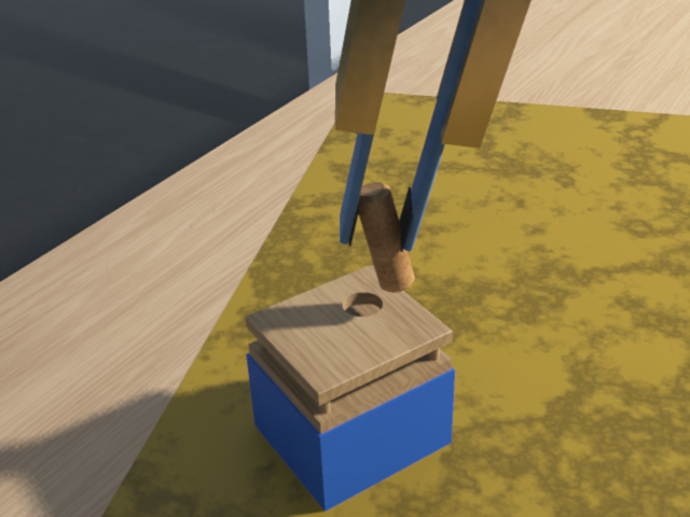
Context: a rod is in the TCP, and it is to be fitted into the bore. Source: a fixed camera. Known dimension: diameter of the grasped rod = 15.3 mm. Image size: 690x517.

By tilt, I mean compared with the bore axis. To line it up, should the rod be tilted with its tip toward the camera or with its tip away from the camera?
Tilt it 3° with its tip away from the camera.
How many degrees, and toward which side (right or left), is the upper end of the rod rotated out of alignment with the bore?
13° to the left
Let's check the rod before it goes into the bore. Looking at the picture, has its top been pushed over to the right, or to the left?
Left
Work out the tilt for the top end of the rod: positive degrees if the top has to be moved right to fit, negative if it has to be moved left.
+13°
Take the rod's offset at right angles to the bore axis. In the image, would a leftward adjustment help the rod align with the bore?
Yes
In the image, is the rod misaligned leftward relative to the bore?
No
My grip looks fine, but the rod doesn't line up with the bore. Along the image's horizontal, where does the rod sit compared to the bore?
To the right of it.
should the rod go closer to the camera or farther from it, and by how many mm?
farther from the camera, 3.3 mm
